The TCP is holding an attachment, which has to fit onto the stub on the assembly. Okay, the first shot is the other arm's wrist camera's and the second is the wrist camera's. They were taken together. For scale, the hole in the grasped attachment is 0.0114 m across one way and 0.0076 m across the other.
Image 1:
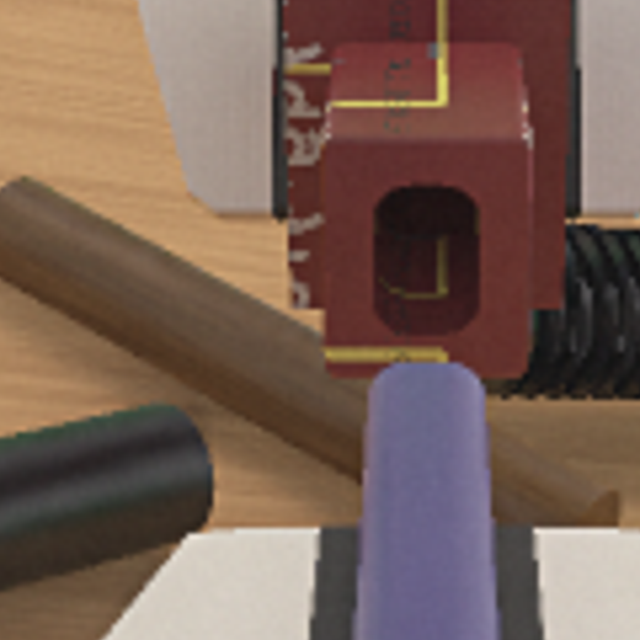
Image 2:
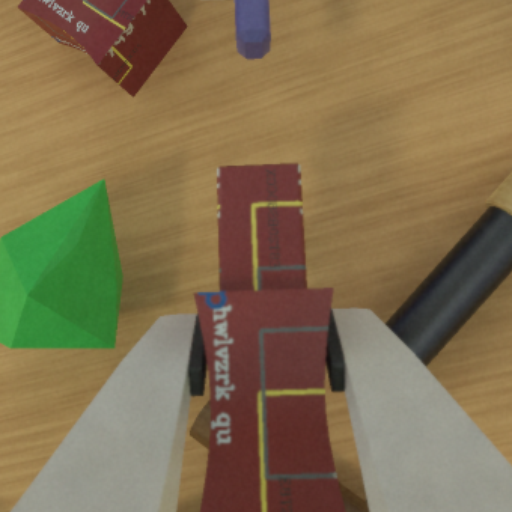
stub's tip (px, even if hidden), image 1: (426, 431)
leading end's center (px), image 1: (426, 261)
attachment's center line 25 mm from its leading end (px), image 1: (426, 142)
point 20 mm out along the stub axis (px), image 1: (426, 295)
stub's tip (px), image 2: (253, 50)
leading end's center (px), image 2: (258, 178)
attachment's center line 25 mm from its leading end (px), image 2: (264, 313)
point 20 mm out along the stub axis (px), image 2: (257, 147)
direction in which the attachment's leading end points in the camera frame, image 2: [-0.03, -0.97, 0.22]
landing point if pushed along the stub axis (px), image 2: (253, 50)
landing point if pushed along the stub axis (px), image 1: (426, 431)
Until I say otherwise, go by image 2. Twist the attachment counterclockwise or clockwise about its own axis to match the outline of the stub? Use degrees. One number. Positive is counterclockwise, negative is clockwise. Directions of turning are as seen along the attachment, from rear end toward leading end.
0
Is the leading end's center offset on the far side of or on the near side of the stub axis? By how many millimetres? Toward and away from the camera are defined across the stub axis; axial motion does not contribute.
0 mm
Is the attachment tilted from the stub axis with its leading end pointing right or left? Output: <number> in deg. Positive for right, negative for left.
0
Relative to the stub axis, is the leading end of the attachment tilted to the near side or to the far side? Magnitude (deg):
0°
